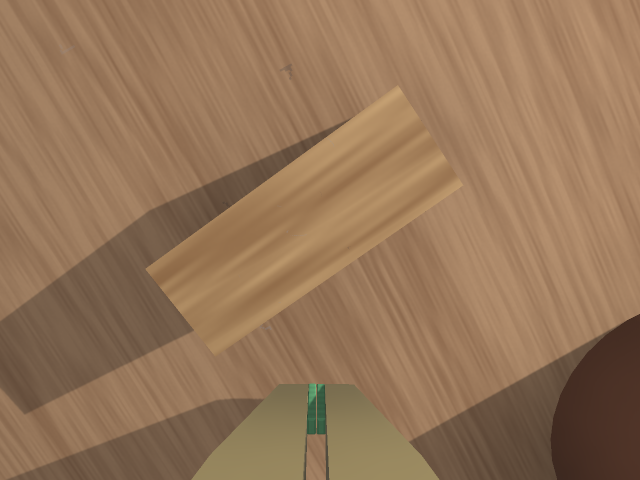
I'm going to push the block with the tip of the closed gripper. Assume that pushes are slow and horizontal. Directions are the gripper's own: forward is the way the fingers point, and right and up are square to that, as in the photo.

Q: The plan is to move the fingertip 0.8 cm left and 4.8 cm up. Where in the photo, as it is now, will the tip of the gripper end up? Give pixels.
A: (287, 216)

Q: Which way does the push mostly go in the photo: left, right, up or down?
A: up

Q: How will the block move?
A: It slides, and turns clockwise by about 35° (seen from above).
